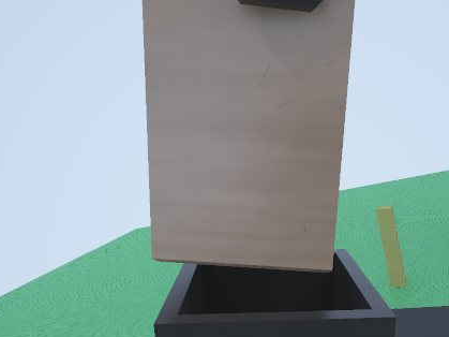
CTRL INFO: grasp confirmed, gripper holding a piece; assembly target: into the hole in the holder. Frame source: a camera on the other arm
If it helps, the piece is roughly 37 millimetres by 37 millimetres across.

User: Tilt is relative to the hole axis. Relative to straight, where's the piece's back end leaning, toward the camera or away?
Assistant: It's leaning away from the camera.
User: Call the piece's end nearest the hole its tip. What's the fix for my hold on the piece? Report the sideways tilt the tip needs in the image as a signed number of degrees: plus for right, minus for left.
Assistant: 3°
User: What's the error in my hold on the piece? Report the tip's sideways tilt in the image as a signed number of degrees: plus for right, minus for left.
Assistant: -3°
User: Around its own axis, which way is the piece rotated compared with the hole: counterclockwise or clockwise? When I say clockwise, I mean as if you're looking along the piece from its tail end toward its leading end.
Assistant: Clockwise
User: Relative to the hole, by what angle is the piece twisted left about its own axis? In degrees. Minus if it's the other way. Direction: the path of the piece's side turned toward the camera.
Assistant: 8
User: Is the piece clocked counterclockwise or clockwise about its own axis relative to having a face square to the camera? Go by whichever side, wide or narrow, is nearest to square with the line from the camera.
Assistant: Clockwise
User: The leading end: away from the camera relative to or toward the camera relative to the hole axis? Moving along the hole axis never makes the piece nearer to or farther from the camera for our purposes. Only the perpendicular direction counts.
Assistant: Away
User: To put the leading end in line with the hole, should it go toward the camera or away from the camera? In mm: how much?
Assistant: 6.9 mm toward
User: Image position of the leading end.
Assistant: (253, 246)
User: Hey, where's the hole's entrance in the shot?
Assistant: (272, 277)
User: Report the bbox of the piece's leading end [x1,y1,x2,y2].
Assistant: [157, 228, 327, 272]
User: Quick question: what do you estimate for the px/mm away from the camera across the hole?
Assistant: 1.5
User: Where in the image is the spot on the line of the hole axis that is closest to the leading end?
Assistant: (272, 255)
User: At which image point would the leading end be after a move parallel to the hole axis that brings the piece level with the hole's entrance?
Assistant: (253, 268)
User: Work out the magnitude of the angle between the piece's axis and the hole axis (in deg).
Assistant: 4
